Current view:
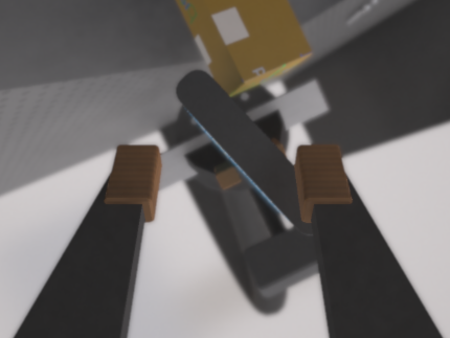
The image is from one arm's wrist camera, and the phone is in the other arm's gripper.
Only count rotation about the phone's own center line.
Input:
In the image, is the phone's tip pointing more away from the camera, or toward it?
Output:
toward
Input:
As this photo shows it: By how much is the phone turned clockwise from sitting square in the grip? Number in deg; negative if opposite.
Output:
-17
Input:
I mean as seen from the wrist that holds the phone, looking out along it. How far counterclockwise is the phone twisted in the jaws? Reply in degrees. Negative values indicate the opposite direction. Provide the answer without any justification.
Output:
-17
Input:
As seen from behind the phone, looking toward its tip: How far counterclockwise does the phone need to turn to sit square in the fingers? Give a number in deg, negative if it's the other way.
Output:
17
